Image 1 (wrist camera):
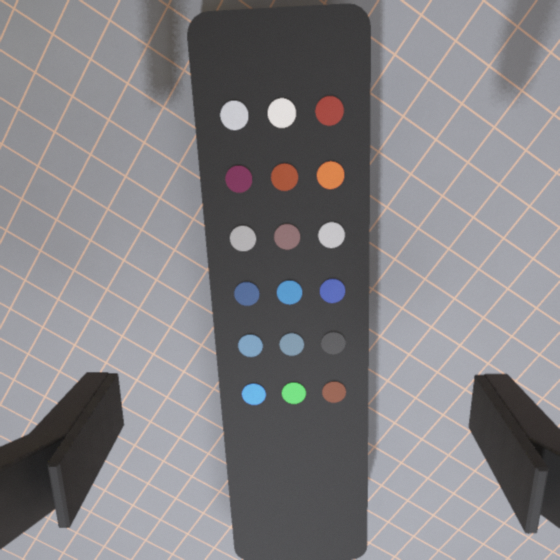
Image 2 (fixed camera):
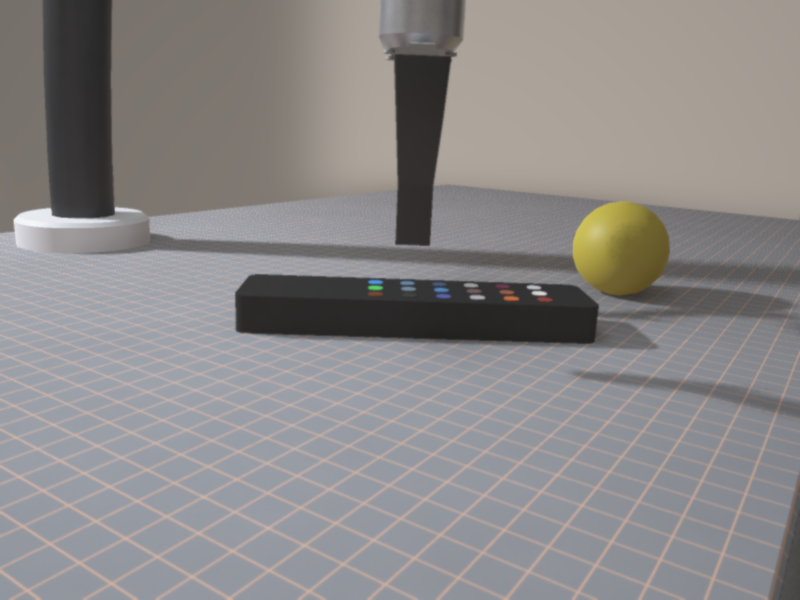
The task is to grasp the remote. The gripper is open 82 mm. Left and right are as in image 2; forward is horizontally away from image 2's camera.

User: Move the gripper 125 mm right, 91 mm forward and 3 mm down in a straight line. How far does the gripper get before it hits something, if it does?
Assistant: All the way
